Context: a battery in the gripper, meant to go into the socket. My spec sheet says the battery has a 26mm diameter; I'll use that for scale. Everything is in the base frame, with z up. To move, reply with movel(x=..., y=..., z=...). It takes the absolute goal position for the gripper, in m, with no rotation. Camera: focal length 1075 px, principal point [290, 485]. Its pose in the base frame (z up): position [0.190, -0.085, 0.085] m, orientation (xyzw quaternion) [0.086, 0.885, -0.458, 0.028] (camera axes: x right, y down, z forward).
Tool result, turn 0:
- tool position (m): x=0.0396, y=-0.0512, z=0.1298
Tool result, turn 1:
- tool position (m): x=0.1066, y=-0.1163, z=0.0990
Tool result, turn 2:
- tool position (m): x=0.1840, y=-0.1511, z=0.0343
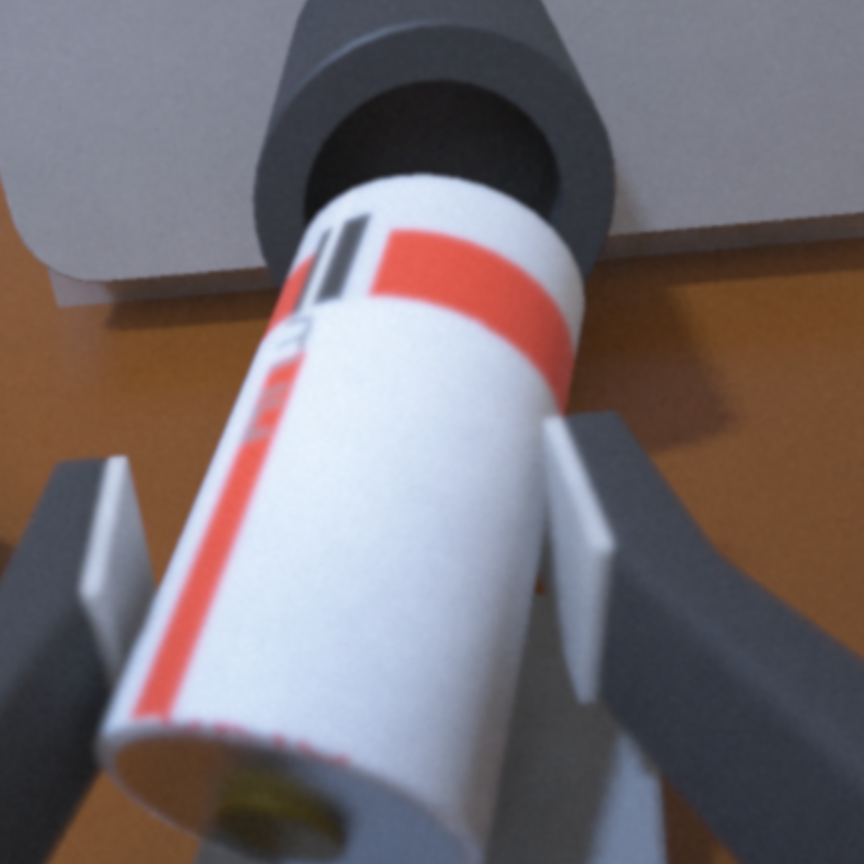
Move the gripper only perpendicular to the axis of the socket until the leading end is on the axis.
movel(x=0.1838, y=-0.1511, z=0.0334)
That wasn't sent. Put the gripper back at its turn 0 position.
movel(x=0.0396, y=-0.0512, z=0.1298)
